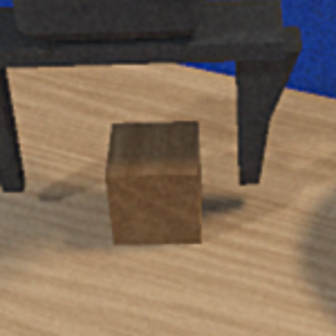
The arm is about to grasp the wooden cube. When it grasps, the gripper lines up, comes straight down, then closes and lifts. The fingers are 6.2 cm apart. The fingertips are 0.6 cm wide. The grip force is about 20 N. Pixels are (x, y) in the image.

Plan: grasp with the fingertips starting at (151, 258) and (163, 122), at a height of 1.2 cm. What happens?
It's held firmly, and lifts cleanly.
